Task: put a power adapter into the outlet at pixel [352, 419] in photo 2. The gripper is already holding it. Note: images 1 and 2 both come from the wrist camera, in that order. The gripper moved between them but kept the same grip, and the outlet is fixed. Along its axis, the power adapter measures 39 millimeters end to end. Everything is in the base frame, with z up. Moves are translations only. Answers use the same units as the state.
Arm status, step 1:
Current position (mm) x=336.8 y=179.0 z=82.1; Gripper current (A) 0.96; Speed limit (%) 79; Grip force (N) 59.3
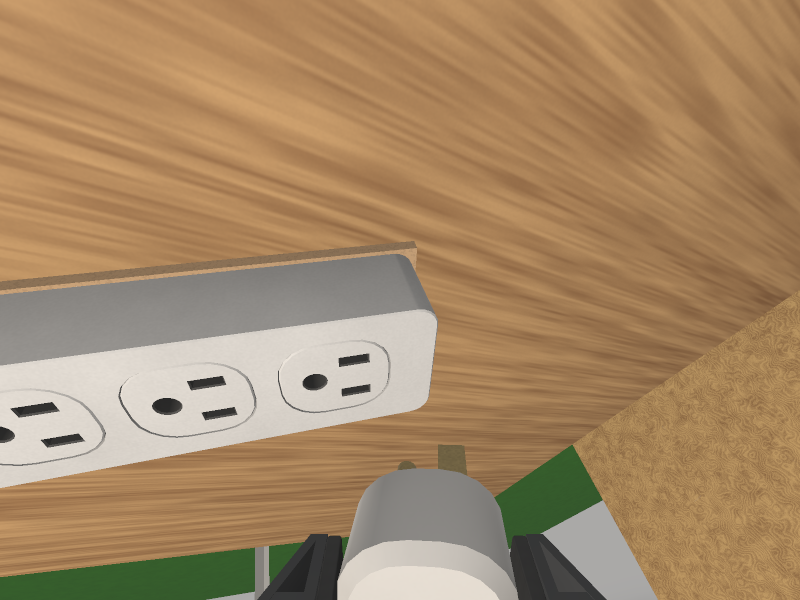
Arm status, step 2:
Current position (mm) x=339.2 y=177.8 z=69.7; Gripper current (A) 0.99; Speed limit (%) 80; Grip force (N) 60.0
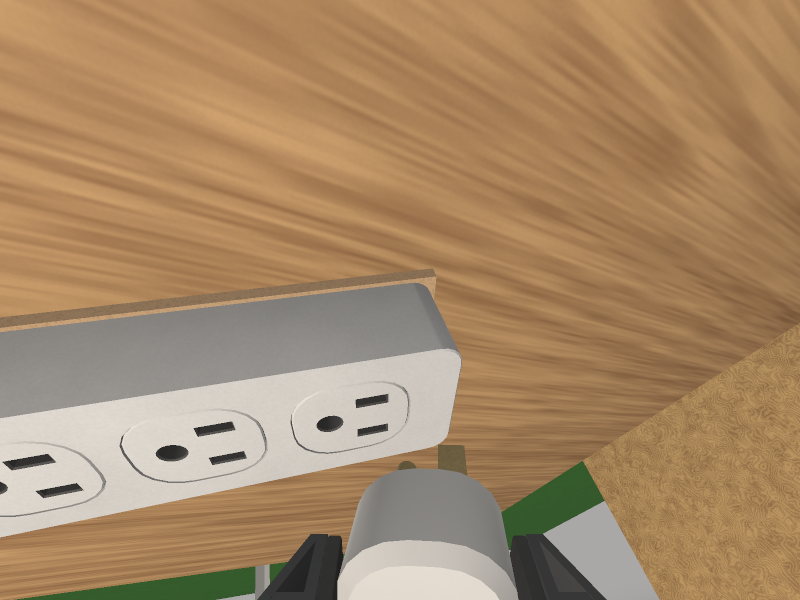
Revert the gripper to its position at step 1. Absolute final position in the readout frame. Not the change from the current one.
x=336.8 y=179.0 z=82.1
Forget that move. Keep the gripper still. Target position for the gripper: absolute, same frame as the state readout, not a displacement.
x=339.2 y=177.8 z=69.7
